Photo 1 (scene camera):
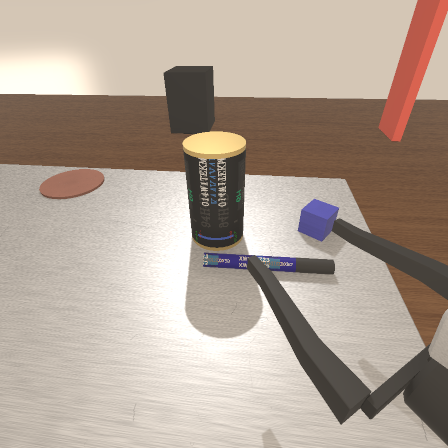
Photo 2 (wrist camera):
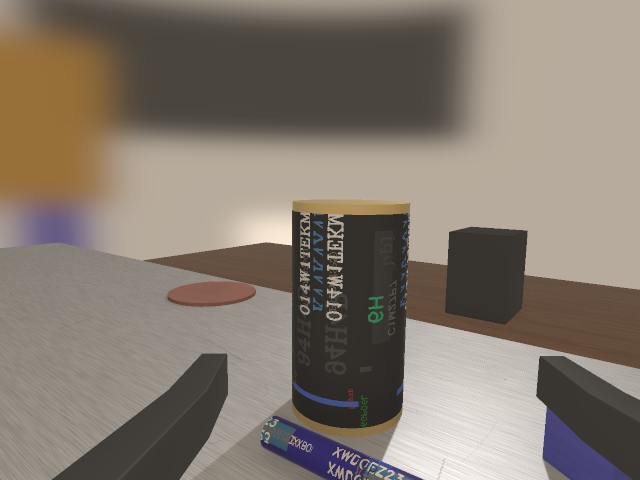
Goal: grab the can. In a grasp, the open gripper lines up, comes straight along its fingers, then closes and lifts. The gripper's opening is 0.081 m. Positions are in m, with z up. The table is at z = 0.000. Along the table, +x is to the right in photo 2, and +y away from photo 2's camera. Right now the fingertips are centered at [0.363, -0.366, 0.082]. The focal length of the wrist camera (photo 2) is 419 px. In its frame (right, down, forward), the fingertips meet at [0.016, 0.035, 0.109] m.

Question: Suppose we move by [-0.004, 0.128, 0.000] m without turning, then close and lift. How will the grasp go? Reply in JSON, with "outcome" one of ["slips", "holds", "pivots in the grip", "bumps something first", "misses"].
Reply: {"outcome": "holds"}

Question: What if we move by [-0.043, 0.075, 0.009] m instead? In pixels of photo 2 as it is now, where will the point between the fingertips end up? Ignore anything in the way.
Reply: [259, 278]

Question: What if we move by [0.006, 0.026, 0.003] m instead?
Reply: [389, 329]

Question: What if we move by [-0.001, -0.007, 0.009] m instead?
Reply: [386, 352]

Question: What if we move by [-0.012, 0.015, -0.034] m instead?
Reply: [332, 457]

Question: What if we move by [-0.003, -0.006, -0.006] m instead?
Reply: [373, 409]

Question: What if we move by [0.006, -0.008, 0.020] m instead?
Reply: [415, 310]

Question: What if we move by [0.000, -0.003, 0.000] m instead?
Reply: [384, 380]

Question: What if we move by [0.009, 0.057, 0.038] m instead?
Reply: [386, 215]
